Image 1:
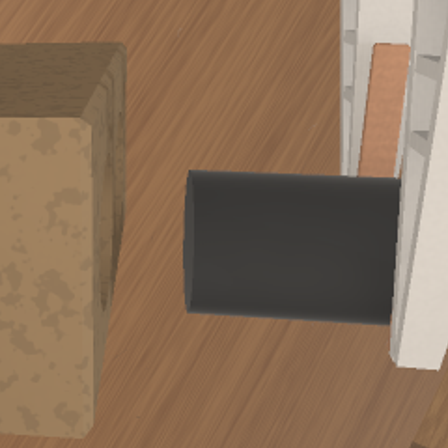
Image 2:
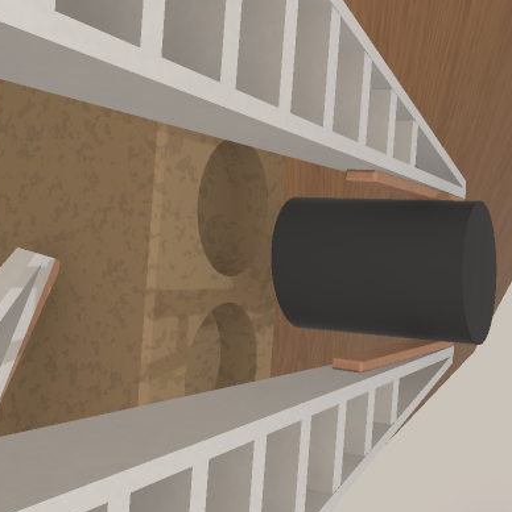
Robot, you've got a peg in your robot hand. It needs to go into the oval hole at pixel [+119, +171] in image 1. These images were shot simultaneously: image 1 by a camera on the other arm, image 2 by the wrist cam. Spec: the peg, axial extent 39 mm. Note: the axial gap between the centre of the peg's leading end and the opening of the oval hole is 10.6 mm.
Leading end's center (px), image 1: (188, 238)
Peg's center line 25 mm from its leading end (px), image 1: (365, 247)
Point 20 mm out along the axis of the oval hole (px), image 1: (249, 172)
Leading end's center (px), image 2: (301, 263)
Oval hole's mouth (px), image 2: (235, 207)
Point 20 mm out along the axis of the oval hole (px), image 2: (320, 211)
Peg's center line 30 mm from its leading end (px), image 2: (435, 271)
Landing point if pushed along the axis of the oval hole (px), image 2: (259, 259)
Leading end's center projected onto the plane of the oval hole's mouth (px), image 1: (116, 237)
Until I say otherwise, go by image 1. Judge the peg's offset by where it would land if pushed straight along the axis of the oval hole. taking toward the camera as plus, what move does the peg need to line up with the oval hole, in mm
-8.0 mm
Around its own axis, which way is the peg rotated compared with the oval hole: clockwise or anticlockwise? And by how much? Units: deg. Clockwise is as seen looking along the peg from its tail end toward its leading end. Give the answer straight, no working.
Anticlockwise, 14 degrees
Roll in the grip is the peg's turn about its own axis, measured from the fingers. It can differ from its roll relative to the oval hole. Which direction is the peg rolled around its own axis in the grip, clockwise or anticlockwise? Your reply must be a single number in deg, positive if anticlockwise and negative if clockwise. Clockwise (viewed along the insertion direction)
14
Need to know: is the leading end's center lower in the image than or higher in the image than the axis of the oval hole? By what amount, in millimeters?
Lower, 10.2 mm
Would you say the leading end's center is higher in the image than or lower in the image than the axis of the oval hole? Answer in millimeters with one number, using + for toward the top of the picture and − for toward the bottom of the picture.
-10.2
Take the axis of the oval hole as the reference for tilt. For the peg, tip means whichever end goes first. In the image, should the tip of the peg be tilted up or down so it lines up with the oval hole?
down
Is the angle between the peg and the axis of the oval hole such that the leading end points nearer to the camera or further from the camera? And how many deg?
Nearer, 2 degrees
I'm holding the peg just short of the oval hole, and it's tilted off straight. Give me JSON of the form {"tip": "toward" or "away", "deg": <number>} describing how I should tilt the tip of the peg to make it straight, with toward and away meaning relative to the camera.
{"tip": "away", "deg": 2}
